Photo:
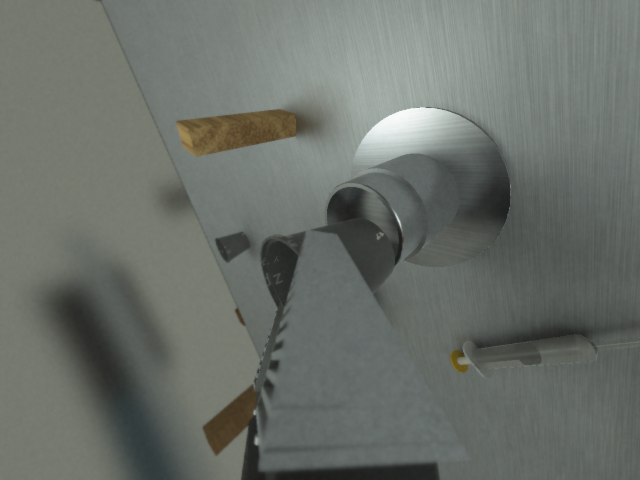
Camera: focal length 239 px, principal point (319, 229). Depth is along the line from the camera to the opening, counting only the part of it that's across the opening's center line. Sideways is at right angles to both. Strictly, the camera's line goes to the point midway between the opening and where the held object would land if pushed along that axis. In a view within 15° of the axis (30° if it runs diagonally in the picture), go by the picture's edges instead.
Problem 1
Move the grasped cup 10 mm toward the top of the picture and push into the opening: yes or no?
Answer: No. Swing the grasped cup's rear end 3° toward the bottom of the picture, pivoting on its leading end. Then make that move, and push it straight in.
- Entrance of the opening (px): (358, 230)
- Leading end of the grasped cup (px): (365, 249)
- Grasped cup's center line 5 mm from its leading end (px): (358, 254)
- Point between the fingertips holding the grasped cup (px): (306, 260)
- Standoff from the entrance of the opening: 5 mm
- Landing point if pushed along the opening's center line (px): (371, 245)
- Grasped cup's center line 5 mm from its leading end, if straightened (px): (358, 254)
